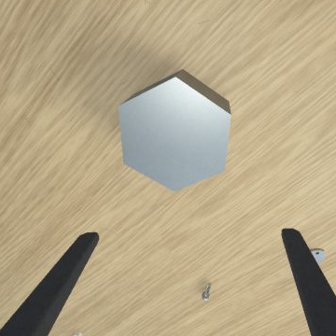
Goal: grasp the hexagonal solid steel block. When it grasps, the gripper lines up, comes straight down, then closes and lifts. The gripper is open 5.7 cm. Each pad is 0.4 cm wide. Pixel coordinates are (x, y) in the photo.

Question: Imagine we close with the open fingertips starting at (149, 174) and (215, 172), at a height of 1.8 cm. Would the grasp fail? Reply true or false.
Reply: true
